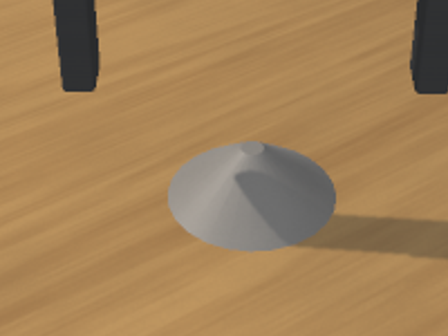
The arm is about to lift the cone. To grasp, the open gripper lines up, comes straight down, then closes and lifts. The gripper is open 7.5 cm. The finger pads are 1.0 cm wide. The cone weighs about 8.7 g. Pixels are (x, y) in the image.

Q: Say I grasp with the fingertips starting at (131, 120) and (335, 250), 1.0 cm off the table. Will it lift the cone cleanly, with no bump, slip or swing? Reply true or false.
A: false
